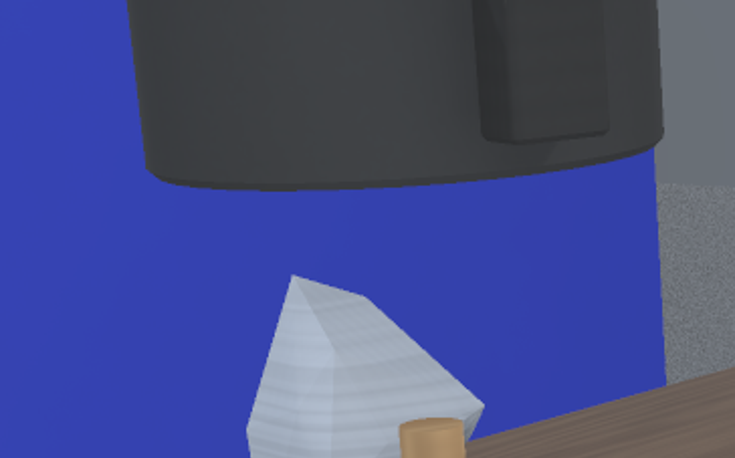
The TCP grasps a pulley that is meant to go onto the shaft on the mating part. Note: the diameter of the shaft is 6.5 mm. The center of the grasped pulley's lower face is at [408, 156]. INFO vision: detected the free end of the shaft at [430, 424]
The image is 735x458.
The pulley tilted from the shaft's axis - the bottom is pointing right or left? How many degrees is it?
0°

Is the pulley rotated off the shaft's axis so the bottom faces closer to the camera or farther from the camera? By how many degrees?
0°
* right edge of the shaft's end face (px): [462, 422]
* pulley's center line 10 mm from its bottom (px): [399, 50]
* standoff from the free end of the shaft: 26.7 mm
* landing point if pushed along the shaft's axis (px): [430, 425]
